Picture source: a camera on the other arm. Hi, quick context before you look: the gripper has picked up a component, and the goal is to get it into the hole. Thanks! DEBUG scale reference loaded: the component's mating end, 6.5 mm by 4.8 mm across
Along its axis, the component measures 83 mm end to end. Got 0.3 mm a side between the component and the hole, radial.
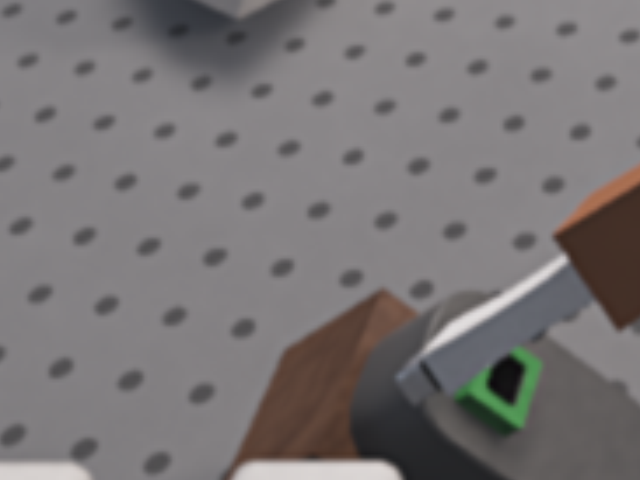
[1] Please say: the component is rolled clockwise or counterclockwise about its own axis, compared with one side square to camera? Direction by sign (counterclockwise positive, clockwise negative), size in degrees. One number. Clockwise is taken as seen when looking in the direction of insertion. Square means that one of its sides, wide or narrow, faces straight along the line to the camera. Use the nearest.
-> +9
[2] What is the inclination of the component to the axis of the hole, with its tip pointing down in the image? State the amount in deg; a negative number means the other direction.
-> +2
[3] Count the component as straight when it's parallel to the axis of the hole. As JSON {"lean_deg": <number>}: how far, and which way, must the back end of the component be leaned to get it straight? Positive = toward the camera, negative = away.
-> {"lean_deg": 15}
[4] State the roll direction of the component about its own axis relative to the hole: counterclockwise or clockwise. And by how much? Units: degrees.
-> 23 degrees clockwise
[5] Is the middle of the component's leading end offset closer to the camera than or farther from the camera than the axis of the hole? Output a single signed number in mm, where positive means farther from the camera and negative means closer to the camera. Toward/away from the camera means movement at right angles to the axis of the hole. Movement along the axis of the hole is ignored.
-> -17.2
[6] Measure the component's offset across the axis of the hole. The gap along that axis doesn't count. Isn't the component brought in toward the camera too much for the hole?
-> Yes
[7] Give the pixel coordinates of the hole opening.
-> (506, 377)
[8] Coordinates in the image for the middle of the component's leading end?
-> (413, 382)
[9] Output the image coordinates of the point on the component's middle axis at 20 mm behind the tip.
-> (528, 309)
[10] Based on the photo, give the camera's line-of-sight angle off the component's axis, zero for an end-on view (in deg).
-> 57
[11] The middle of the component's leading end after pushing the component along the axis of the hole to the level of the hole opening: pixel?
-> (404, 387)
